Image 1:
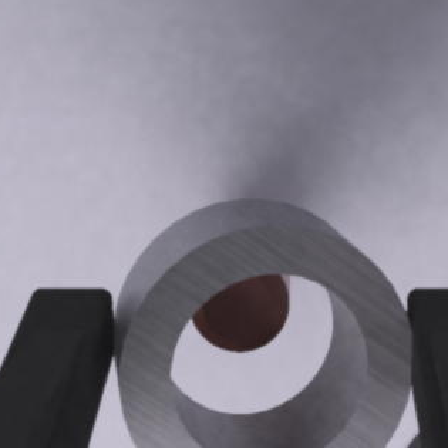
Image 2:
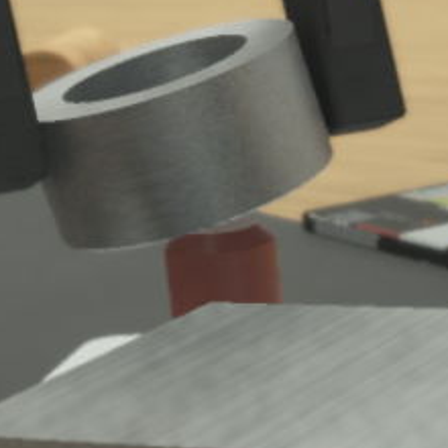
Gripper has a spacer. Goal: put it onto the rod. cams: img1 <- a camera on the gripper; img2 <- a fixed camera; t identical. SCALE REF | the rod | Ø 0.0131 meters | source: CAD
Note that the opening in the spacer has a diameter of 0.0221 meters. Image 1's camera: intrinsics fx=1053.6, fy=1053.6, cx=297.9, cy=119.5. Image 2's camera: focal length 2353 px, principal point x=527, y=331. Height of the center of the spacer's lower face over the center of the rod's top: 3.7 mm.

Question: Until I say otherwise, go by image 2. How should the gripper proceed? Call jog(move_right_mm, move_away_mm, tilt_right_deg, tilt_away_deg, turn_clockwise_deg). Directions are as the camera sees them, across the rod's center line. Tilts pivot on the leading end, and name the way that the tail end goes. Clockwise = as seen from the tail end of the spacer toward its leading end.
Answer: jog(1.8, -1.0, 12, 4, 0)
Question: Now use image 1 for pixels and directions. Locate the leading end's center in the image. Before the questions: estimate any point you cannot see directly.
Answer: x=247, y=328
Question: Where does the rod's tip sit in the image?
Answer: x=238, y=307
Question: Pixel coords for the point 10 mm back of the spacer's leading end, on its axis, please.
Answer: x=261, y=355
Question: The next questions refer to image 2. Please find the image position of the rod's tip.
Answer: x=217, y=225
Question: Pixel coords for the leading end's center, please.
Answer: x=198, y=194
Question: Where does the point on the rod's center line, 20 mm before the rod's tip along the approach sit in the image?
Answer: x=197, y=54
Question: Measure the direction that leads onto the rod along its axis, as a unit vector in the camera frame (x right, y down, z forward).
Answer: [0.08, 0.97, 0.25]
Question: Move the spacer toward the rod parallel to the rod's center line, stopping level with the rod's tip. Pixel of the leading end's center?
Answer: x=202, y=225
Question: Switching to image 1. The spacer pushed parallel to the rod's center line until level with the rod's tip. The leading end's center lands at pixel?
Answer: x=248, y=320
